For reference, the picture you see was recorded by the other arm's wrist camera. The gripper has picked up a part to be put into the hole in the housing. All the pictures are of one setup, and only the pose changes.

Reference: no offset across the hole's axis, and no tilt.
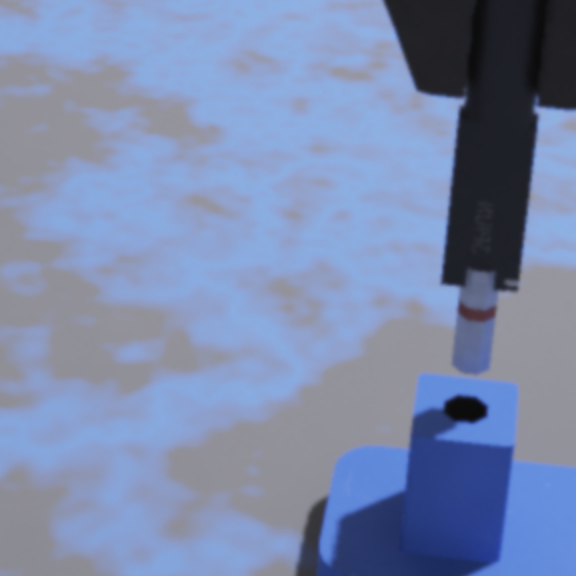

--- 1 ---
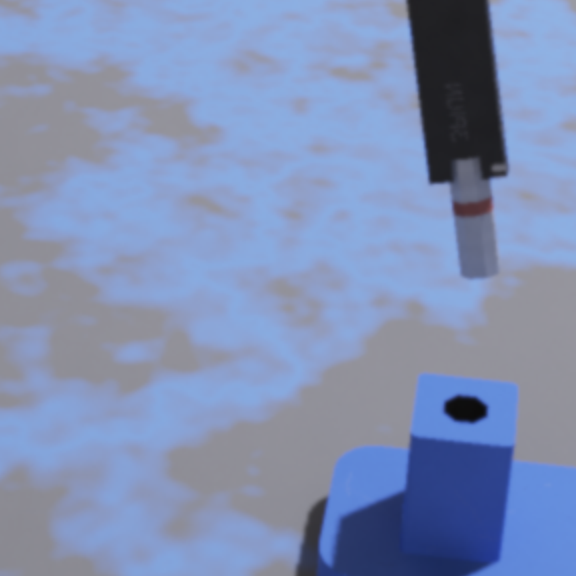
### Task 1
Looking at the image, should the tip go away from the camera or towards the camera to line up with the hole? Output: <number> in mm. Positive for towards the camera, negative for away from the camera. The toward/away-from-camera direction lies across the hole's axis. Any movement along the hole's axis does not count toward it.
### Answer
0.0

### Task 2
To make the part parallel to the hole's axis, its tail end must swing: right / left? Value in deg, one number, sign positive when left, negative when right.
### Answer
-13
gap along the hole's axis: 21.0 mm

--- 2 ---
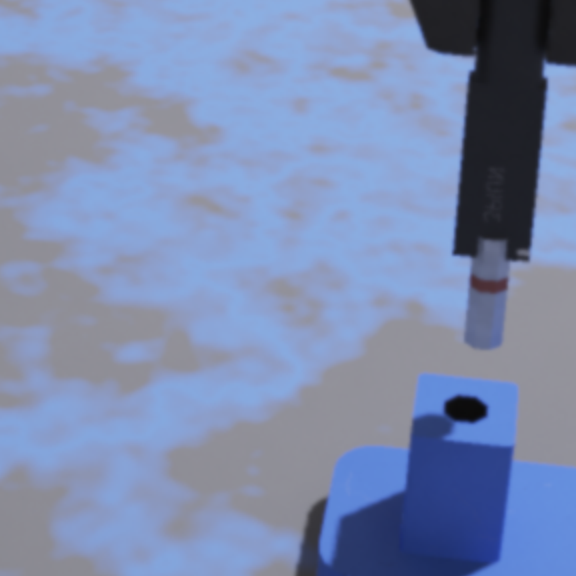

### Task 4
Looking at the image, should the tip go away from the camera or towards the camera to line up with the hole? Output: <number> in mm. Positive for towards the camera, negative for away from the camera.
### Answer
0.2

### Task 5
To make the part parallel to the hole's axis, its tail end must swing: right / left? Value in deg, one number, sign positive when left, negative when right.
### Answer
-1
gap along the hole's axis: 10.8 mm

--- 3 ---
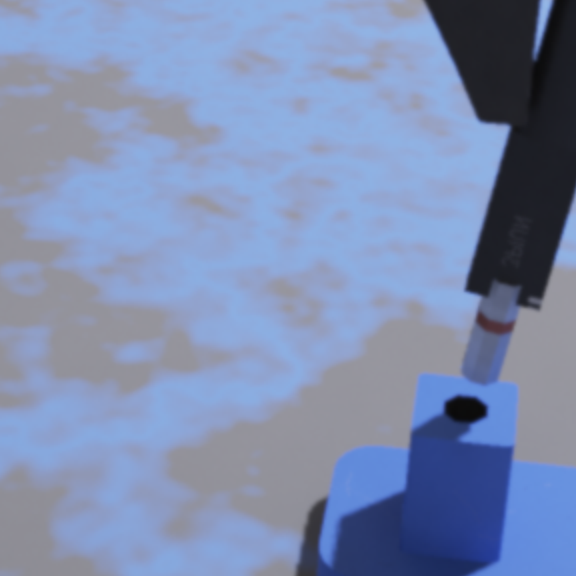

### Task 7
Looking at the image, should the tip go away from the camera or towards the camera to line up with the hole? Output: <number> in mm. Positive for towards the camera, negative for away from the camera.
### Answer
-0.9

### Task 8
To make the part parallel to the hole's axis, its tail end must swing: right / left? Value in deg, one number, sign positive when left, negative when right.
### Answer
8
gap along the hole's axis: 6.4 mm

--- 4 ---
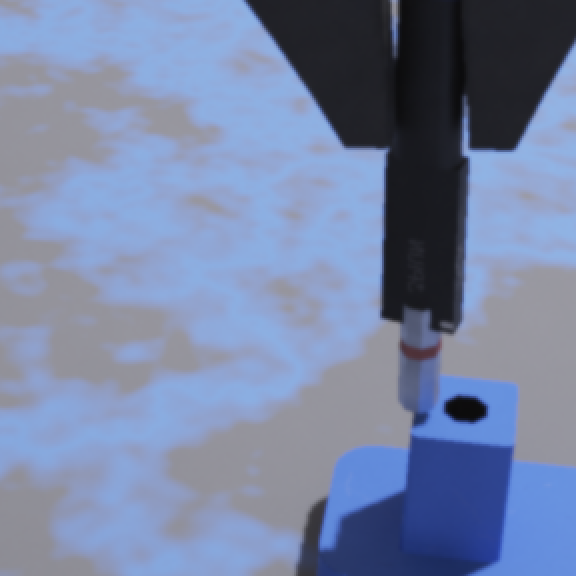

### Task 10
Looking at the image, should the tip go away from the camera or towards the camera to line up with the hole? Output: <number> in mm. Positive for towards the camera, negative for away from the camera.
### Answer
-1.6

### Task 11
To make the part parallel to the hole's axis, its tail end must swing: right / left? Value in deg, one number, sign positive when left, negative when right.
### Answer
-3
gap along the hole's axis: 1.6 mm

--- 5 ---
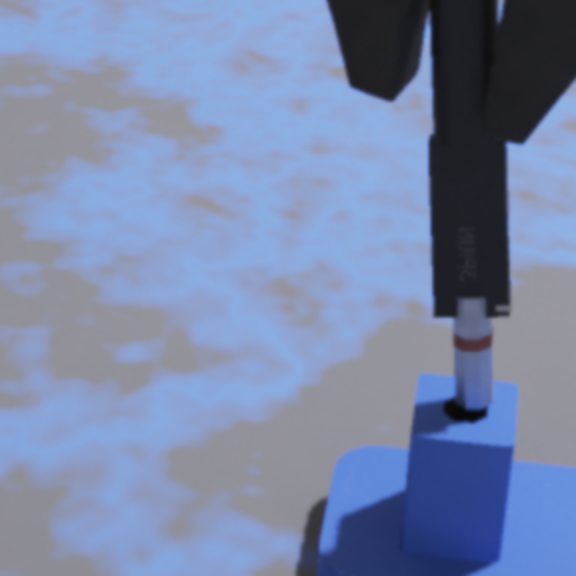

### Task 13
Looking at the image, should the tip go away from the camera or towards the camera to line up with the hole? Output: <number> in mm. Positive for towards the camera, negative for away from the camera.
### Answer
0.6

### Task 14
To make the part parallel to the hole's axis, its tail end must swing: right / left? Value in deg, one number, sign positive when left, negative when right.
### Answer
-7
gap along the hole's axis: 1.2 mm

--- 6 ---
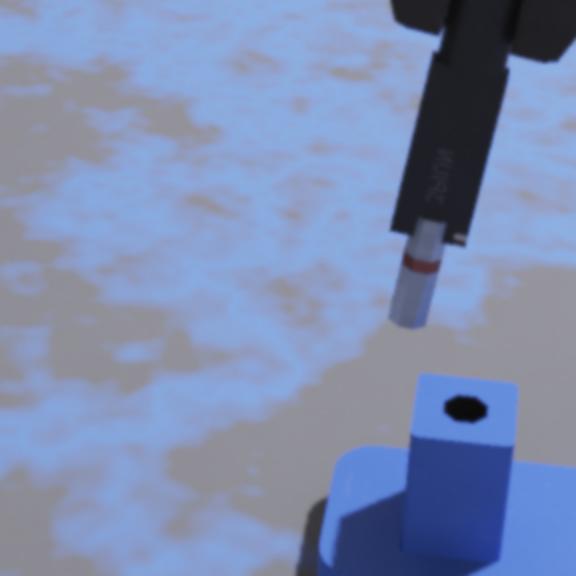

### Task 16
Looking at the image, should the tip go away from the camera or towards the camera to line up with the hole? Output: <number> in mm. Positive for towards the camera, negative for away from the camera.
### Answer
0.9

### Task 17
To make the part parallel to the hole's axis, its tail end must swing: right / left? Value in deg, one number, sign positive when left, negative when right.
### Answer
8
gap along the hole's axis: 12.4 mm

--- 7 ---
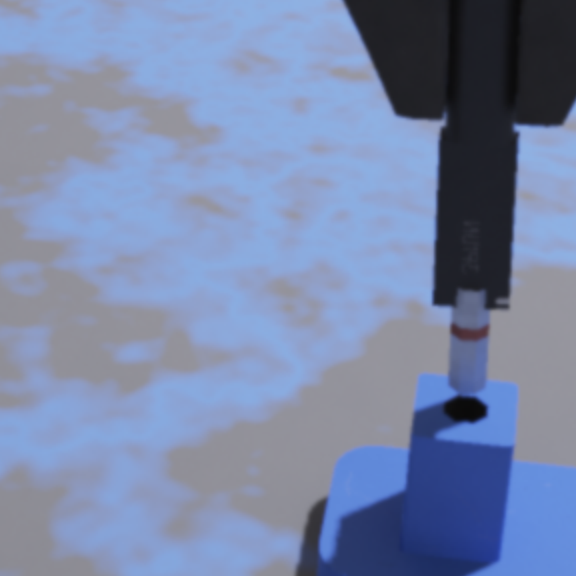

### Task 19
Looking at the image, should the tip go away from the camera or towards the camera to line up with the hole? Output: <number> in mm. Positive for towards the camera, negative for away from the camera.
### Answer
0.3

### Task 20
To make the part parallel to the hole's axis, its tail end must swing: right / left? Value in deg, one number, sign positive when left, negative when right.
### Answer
-3
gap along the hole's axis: 3.9 mm
